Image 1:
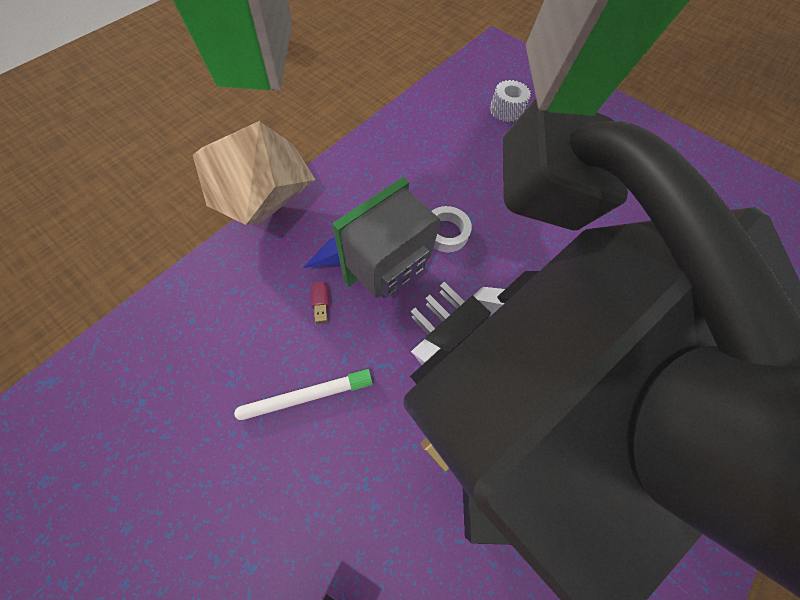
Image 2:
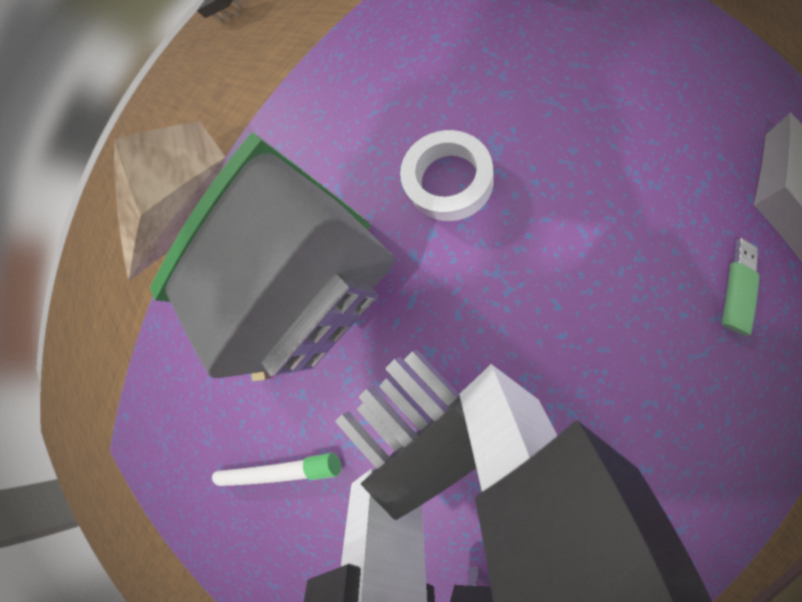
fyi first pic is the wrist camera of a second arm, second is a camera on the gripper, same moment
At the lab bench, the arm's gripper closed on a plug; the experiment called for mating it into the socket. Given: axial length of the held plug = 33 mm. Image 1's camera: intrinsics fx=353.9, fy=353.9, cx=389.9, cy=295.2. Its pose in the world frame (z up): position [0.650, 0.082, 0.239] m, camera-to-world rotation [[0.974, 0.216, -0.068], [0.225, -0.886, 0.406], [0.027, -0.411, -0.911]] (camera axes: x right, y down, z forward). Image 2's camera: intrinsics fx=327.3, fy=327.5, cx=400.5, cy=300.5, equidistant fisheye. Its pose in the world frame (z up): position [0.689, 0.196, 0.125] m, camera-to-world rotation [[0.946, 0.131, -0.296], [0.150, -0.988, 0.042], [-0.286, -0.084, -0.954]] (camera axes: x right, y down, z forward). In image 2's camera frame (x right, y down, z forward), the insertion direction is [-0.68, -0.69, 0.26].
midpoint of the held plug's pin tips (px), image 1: (427, 300)
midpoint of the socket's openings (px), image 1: (407, 275)
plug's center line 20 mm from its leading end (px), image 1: (450, 323)
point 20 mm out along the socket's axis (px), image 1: (429, 297)
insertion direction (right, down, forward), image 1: [-0.65, -0.70, 0.29]
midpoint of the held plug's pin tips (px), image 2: (376, 385)
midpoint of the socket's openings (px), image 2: (327, 334)
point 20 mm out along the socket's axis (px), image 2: (372, 386)
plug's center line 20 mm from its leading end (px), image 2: (423, 437)
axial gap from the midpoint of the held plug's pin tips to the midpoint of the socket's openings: 19.9 mm
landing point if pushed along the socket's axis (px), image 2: (332, 336)
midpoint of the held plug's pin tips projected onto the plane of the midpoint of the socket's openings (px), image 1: (406, 278)

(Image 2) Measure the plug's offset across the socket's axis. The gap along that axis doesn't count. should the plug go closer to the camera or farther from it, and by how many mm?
closer to the camera, 3.9 mm

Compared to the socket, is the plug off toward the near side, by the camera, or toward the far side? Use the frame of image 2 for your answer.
Toward the far side, 3.9 mm.

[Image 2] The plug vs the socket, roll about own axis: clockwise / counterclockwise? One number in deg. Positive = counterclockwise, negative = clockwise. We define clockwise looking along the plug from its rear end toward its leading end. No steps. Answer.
+9

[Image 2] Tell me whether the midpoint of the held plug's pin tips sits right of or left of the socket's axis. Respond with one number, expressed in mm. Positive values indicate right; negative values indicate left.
+0.9

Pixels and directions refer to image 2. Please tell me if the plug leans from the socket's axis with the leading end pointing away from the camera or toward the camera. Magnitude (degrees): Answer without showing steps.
1 degree away
